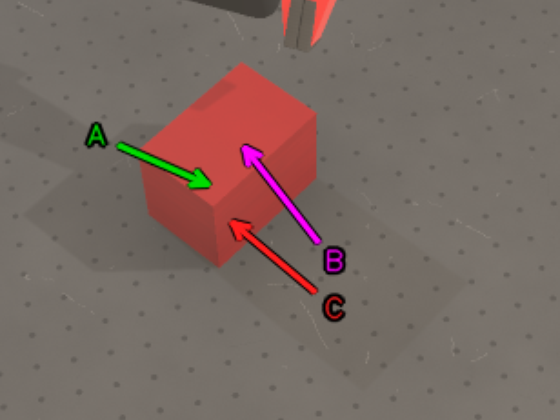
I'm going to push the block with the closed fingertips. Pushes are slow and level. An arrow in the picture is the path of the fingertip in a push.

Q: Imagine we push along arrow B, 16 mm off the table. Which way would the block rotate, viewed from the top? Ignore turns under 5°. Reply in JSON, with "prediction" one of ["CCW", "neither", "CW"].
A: {"prediction": "CCW"}
